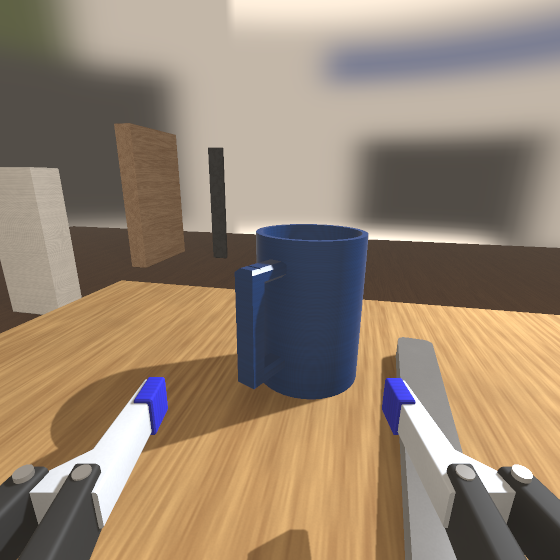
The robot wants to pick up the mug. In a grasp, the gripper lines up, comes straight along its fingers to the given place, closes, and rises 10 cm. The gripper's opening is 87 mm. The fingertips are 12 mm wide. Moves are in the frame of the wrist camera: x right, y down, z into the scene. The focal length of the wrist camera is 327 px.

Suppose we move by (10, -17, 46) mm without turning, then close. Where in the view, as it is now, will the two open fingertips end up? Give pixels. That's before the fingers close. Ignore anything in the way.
(215, 332) and (374, 333)

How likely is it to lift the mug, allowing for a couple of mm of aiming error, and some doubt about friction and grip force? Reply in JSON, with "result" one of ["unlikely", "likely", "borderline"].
{"result": "borderline"}
